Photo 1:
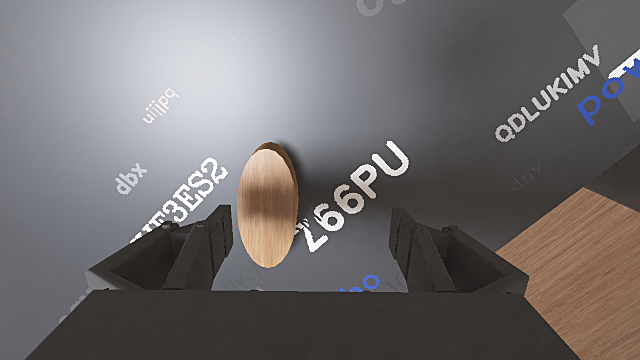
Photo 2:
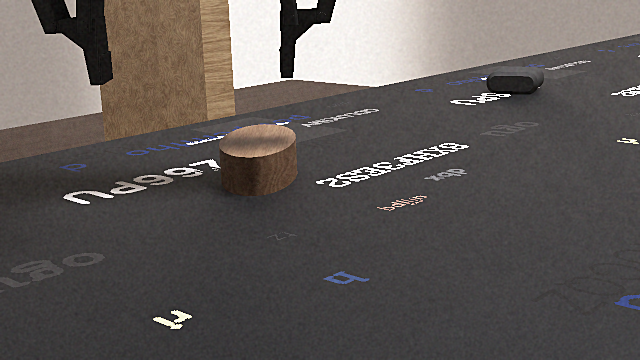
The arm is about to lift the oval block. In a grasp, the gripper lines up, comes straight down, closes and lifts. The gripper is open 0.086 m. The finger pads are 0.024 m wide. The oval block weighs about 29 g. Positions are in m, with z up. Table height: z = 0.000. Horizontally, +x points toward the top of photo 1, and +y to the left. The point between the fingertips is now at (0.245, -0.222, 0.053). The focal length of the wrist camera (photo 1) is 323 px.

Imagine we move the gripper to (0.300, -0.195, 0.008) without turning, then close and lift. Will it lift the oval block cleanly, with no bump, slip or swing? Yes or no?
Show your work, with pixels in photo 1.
Open fingertips: (196, 110) and (337, 114)
Their height above the table: 0.008 m
Way in: clear.
Between the pads: nothing. They close 0.008 m to the side of it.
Answer: No
